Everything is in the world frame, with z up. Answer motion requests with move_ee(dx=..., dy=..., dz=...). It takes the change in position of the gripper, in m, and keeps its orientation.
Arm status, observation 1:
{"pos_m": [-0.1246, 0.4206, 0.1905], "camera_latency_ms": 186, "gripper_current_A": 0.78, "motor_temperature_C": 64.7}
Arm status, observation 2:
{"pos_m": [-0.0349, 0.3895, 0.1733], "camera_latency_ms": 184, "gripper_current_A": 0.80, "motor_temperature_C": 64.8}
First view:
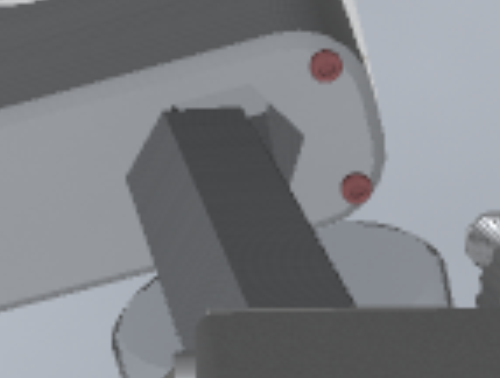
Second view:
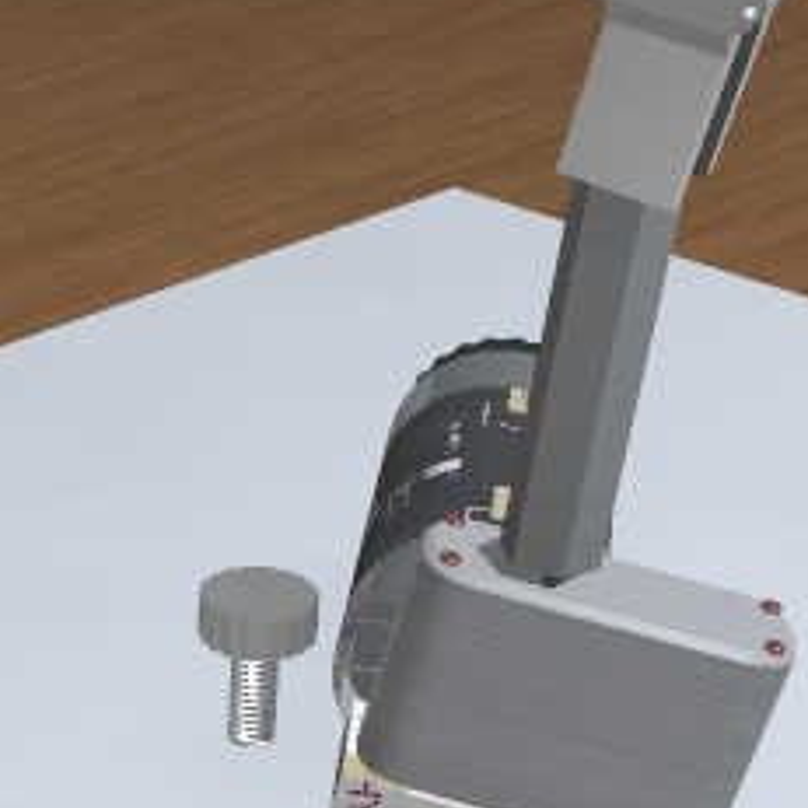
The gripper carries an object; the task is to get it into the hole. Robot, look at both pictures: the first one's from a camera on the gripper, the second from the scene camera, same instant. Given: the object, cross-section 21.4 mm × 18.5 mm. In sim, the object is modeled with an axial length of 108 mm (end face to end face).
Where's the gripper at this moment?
[-0.0349, 0.3895, 0.1733]
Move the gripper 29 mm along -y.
move_ee(dx=0.0000, dy=-0.0290, dz=0.0000)
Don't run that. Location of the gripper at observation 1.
[-0.1246, 0.4206, 0.1905]
